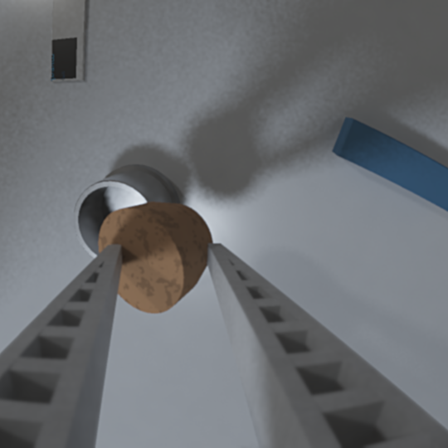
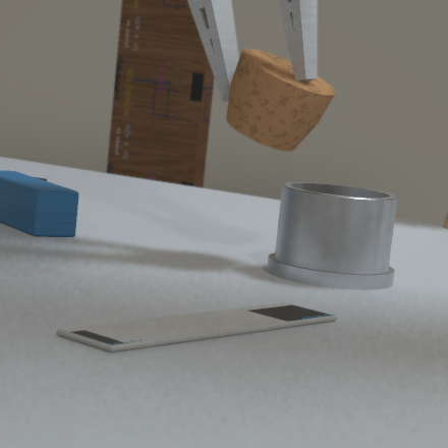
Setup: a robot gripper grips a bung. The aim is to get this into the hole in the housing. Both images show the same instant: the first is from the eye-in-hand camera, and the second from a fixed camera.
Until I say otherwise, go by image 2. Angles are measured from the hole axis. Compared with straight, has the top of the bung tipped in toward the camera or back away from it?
It has tipped 11 degrees in toward the camera.
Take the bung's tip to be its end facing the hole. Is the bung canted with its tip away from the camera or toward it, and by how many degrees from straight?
Tip away from the camera, 11°
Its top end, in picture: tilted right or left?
right
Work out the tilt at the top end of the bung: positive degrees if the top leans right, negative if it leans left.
+18°
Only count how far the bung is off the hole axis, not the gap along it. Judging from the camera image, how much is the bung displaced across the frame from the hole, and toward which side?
27.6 mm toward the left
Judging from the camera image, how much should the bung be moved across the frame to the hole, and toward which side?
27.6 mm toward the right
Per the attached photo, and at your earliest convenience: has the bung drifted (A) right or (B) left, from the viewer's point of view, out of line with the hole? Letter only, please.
B
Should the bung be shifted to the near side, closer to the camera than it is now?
Yes
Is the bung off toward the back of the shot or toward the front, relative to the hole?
Toward the back
